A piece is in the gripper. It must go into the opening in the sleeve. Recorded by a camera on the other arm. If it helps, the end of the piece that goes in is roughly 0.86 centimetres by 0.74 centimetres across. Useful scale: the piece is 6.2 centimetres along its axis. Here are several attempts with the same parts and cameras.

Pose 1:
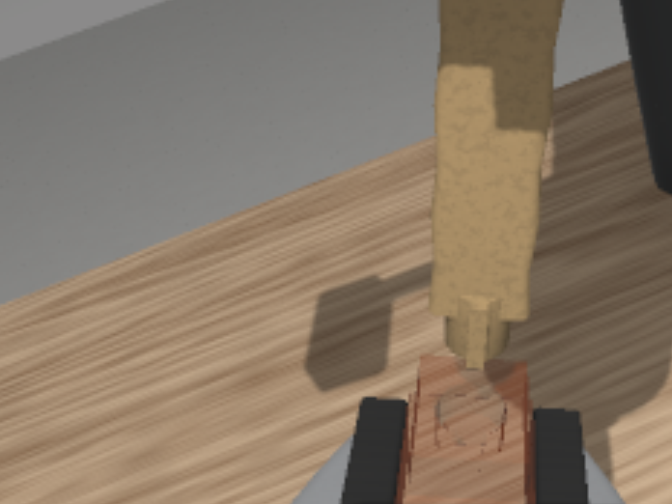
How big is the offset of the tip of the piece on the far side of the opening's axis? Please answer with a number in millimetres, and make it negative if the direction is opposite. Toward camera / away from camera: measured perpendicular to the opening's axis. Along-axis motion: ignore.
0.0

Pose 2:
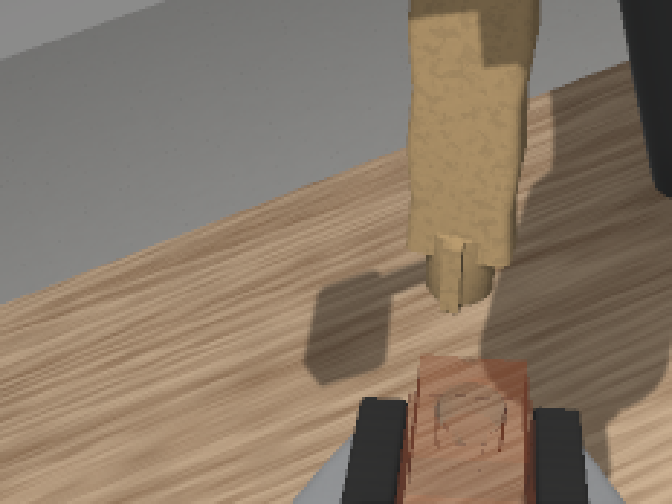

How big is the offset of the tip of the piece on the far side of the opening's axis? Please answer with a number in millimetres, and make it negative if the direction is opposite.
-0.2

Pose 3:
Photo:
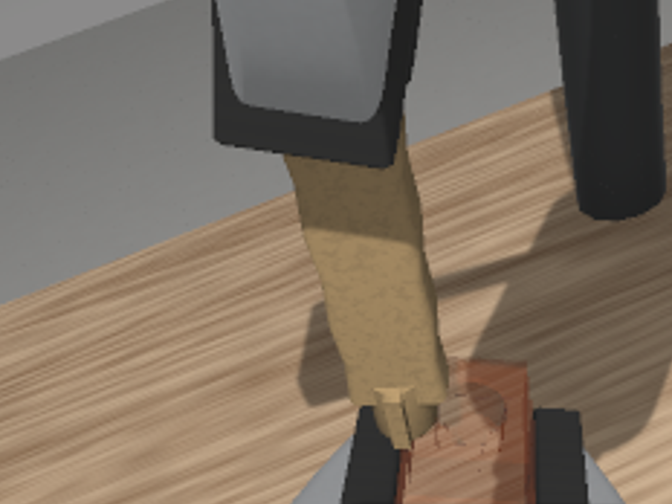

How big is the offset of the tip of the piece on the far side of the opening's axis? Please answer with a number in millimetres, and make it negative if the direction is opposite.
-2.5

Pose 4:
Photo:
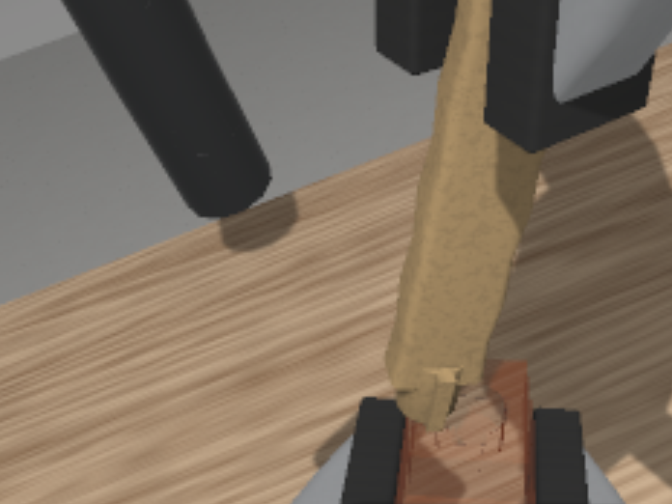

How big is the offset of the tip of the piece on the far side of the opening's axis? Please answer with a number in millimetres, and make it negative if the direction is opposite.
0.0

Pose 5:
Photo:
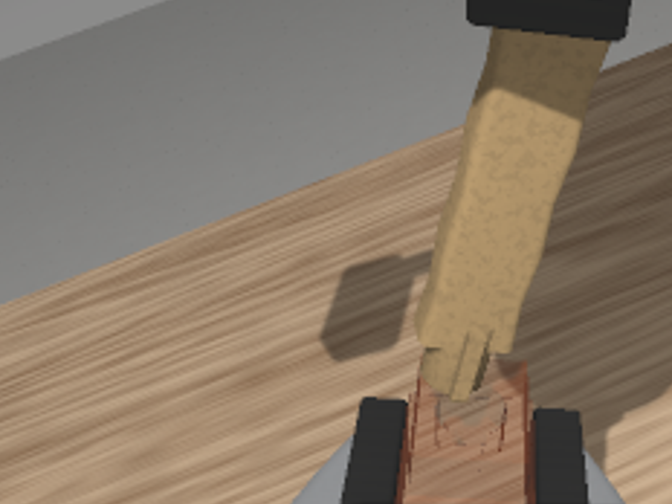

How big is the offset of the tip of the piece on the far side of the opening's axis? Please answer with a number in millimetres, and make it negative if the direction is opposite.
-1.3

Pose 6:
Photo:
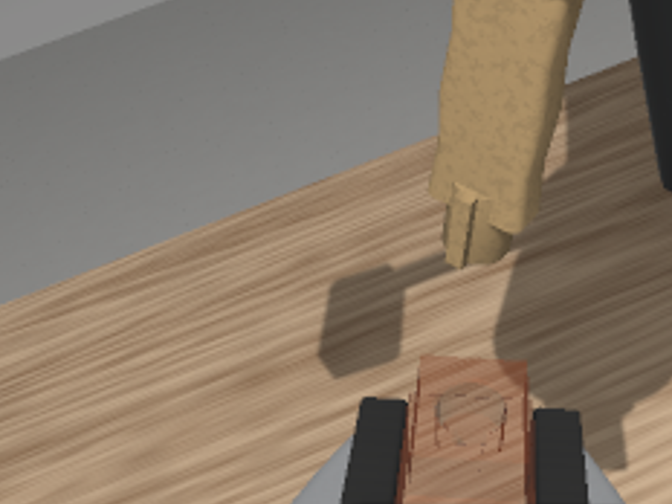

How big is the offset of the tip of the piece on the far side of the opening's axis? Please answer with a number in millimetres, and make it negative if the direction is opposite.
1.3

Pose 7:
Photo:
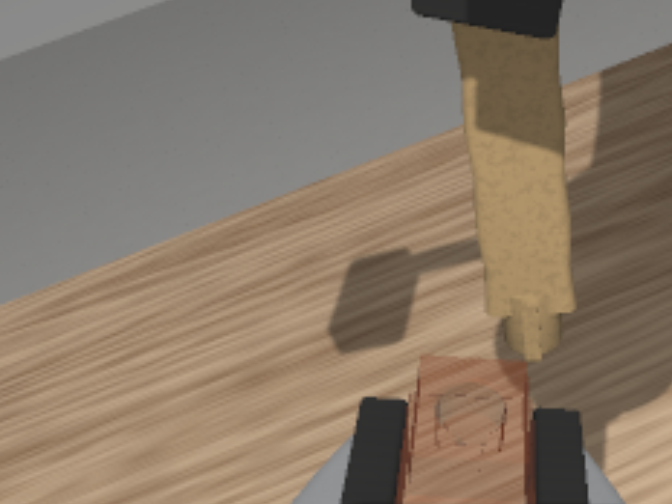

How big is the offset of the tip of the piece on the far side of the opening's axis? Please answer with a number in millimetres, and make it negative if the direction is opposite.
9.6

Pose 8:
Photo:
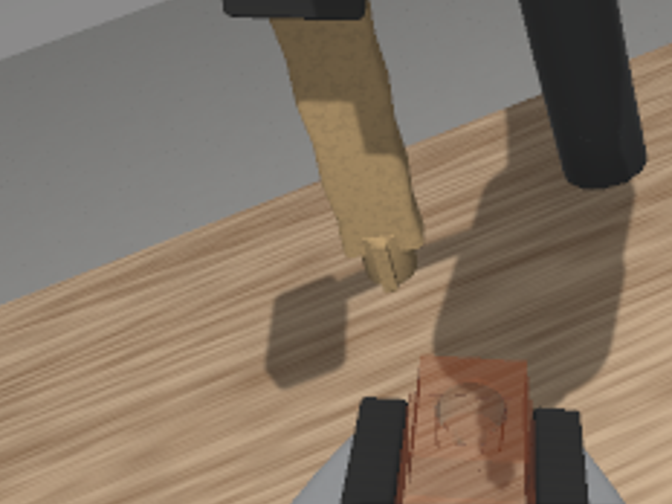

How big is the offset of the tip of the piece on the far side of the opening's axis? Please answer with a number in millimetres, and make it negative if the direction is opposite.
24.4
